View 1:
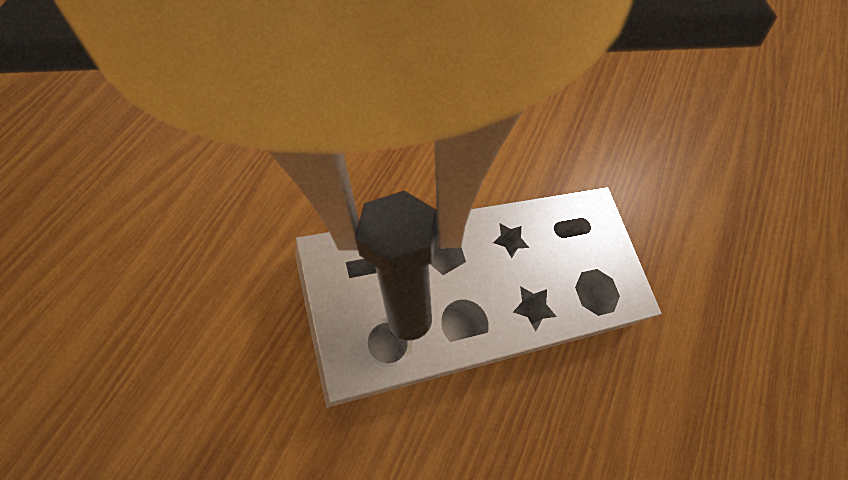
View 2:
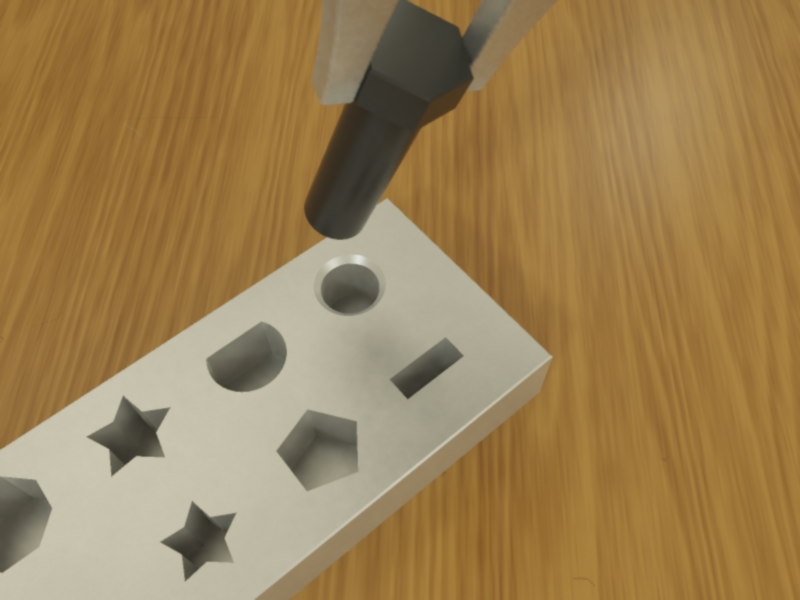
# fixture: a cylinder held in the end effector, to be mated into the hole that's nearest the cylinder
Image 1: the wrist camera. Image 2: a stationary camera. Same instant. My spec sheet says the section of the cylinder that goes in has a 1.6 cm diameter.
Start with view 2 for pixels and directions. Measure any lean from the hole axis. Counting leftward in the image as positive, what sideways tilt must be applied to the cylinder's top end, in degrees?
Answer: 19°

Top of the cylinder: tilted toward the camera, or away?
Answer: Toward

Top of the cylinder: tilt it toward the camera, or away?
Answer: Away

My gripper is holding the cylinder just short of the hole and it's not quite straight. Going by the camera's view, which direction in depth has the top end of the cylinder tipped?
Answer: Toward the camera

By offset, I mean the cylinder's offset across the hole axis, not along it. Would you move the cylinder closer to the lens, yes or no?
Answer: No

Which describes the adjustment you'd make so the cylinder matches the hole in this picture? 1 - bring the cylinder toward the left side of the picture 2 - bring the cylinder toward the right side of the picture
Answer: 2
